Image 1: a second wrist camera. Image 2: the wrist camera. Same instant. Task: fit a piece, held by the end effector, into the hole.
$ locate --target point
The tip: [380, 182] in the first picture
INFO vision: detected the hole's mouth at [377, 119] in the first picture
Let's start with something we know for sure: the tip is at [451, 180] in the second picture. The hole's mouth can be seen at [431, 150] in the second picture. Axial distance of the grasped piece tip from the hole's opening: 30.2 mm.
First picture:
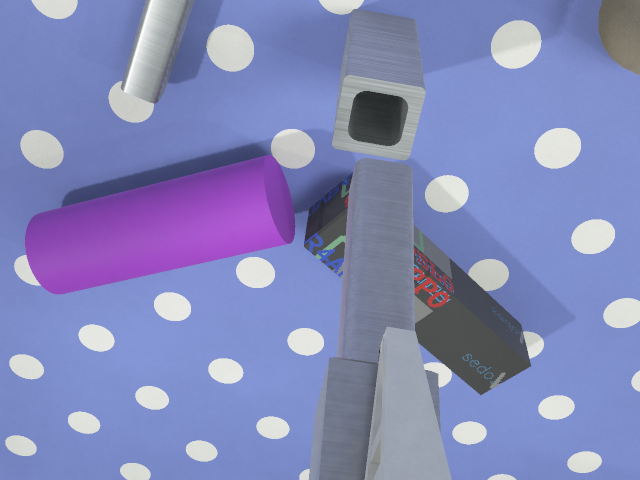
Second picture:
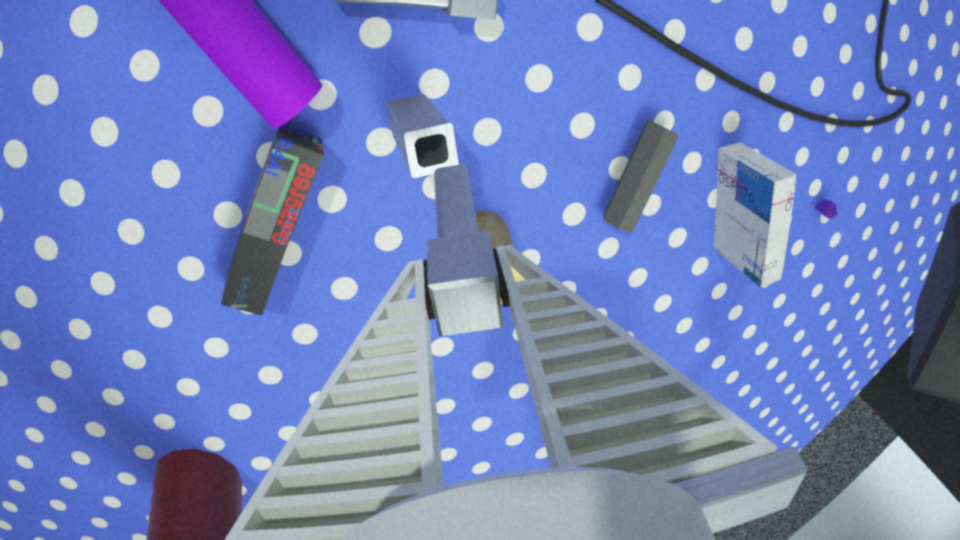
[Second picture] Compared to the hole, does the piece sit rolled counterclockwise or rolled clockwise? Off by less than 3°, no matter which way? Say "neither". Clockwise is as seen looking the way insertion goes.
neither

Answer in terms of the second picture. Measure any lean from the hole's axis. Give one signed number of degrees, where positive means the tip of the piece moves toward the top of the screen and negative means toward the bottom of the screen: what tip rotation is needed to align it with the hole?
-2

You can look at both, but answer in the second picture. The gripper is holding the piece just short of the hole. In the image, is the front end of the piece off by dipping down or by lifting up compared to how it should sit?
up

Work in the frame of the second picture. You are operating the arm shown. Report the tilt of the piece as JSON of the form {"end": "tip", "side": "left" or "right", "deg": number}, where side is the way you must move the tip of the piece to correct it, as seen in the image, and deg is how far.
{"end": "tip", "side": "left", "deg": 11}

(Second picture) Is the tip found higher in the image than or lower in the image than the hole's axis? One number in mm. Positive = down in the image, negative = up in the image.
0

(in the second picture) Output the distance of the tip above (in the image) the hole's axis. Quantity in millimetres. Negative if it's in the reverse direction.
0

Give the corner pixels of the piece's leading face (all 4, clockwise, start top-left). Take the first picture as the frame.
[356, 156], [414, 165], [402, 207], [347, 198]

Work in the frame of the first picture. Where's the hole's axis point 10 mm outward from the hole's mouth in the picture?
[377, 138]

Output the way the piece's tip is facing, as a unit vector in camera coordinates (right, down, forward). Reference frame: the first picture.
[0.08, -0.72, 0.69]

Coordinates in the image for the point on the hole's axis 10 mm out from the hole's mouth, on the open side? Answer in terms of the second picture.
[437, 159]

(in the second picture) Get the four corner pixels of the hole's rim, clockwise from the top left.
[412, 139], [445, 131], [450, 162], [418, 169]

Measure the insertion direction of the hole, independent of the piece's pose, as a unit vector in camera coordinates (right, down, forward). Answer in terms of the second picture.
[-0.29, -0.52, 0.81]

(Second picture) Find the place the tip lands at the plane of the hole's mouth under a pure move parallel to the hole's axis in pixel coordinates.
[432, 151]

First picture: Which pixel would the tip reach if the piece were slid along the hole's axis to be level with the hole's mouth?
[380, 118]
